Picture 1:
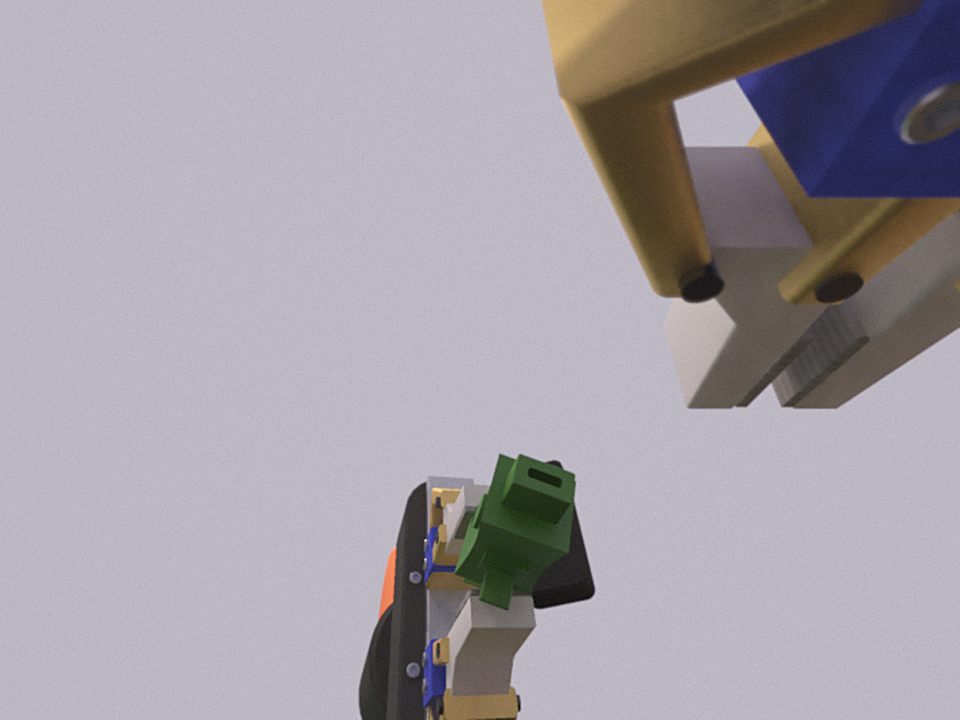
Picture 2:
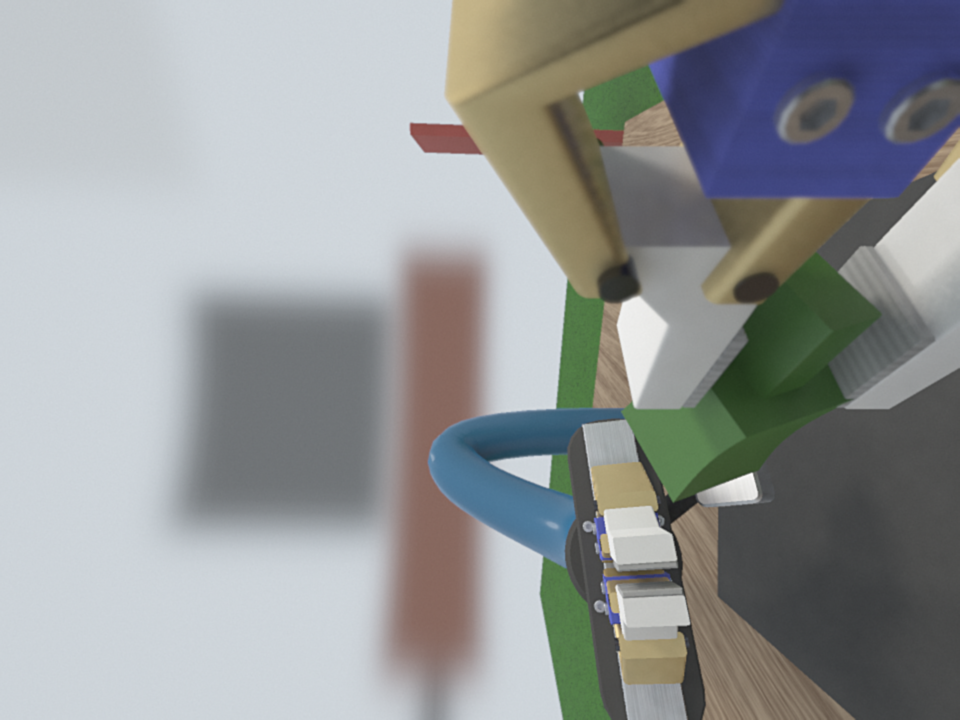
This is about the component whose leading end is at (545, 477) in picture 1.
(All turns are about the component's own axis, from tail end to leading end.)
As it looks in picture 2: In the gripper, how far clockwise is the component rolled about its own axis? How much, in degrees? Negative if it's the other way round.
-19
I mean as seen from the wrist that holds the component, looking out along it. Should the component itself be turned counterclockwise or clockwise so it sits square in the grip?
clockwise
